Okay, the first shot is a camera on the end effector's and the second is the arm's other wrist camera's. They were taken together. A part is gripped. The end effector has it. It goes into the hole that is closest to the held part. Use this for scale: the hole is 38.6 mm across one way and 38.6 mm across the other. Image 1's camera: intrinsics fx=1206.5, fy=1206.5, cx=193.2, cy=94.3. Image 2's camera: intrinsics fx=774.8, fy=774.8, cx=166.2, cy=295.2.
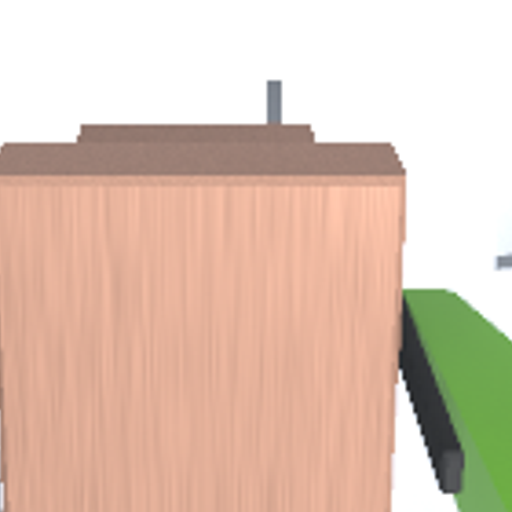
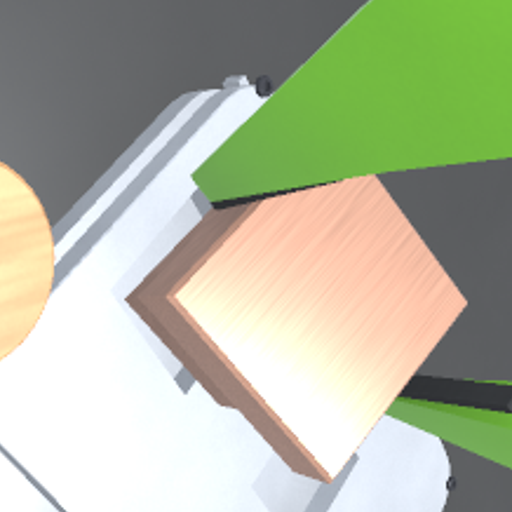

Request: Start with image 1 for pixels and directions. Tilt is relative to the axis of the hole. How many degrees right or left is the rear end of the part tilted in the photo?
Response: 17.5° left.
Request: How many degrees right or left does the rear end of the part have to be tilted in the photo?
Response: 17.5° right.
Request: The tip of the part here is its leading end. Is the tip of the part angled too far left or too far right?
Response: Too far right
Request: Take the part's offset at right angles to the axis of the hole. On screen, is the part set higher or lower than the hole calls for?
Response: lower
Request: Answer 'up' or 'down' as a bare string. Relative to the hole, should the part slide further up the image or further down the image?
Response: up
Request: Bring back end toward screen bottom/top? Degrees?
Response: Toward screen top, 7.6°
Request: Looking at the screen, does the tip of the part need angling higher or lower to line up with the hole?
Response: Lower
